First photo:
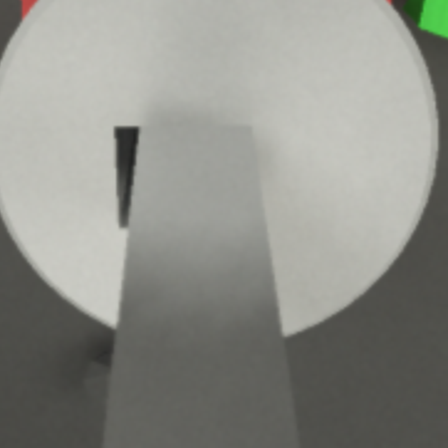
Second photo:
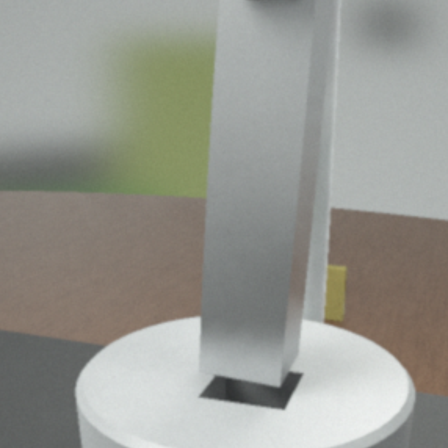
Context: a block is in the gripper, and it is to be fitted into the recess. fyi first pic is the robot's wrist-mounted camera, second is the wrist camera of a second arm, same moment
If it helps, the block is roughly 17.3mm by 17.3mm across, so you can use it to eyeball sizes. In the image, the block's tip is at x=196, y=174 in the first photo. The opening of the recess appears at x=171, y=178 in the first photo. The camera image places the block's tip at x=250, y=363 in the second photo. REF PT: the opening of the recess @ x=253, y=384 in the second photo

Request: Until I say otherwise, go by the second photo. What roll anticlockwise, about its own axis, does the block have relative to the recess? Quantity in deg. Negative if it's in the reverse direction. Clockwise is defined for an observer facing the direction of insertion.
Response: 0

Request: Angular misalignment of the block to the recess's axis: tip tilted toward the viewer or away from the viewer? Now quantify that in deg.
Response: away, 1°

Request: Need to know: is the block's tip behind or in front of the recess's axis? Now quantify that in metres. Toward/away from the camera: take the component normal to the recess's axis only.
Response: behind, 0.0044 m

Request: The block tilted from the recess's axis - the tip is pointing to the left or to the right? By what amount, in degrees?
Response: left, 3°

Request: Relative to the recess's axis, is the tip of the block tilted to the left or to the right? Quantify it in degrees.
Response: left, 3°
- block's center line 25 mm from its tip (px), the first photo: x=197, y=252
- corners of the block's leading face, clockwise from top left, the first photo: x=140, y=125, x=251, y=123, x=250, y=221, x=144, y=223
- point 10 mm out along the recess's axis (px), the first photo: x=170, y=203
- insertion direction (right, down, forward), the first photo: [-0.02, -0.26, 0.96]
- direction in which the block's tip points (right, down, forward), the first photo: [-0.02, -0.32, 0.95]
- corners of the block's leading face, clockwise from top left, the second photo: x=224, y=342, x=298, y=355, x=279, y=388, x=198, y=372
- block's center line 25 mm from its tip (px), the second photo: x=259, y=251
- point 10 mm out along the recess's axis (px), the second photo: x=253, y=340
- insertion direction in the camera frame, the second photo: [-0.02, 0.91, 0.41]
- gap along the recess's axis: 0.0029 m
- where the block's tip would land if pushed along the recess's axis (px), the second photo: x=250, y=375
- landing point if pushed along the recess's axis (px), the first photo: x=196, y=168

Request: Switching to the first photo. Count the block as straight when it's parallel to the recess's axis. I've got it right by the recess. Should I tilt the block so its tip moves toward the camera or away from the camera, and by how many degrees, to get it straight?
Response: Tip away from the camera, 3°

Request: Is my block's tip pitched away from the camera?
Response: No.

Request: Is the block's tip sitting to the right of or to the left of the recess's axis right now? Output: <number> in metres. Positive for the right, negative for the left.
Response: +0.0040
